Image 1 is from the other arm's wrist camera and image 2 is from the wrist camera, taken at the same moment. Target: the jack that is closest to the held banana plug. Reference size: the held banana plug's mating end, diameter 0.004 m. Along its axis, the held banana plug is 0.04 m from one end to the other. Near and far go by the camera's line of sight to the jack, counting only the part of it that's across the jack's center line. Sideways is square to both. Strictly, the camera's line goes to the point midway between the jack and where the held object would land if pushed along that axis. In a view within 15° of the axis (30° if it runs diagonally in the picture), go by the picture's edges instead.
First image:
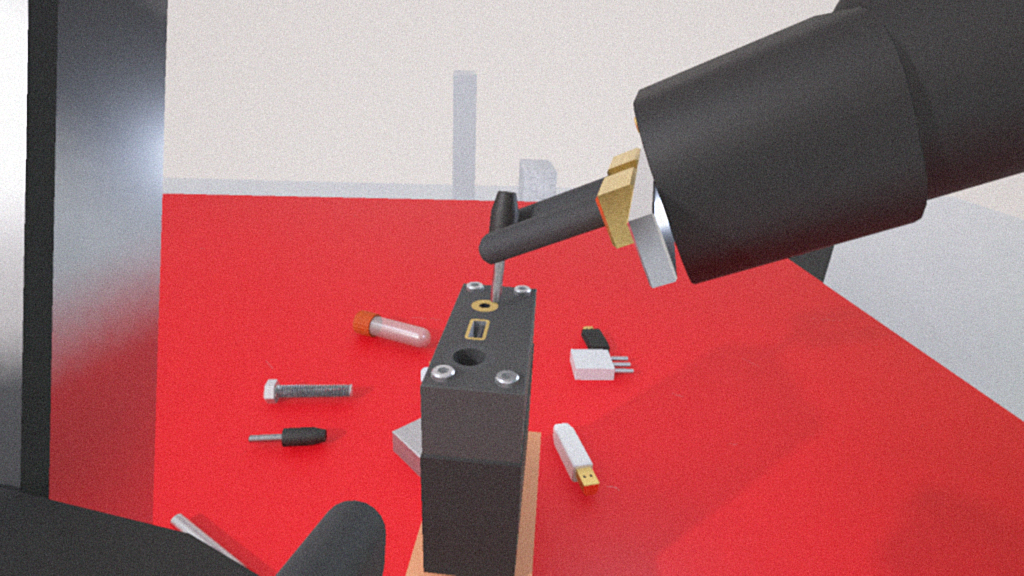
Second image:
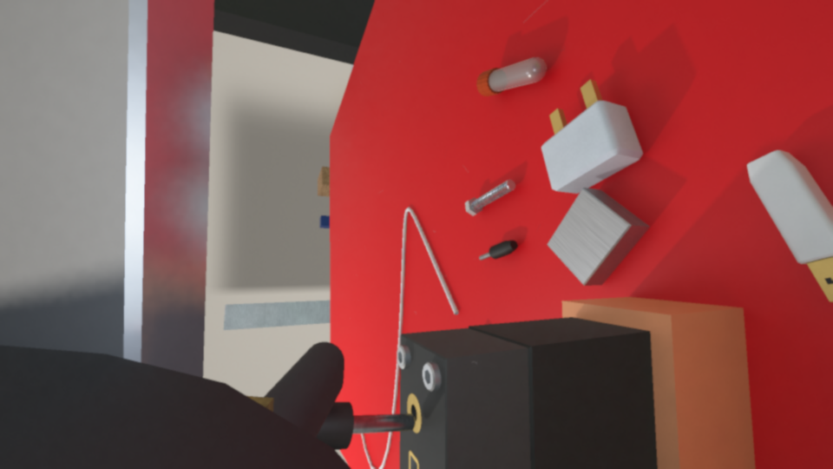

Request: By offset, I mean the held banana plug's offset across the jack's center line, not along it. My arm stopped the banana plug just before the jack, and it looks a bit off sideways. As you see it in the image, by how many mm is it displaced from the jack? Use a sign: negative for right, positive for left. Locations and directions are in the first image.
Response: -3.8 mm
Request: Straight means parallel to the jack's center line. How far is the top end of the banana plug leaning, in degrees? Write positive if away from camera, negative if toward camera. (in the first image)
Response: +9°
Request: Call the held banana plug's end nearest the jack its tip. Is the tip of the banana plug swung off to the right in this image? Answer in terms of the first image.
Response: No.
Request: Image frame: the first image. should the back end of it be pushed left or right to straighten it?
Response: left
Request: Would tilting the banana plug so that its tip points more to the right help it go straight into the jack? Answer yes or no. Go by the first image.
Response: yes
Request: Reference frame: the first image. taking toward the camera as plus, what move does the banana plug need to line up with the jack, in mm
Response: -0.9 mm
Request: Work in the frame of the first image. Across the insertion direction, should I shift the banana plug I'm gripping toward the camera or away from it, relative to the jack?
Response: I should shift it away from the camera.
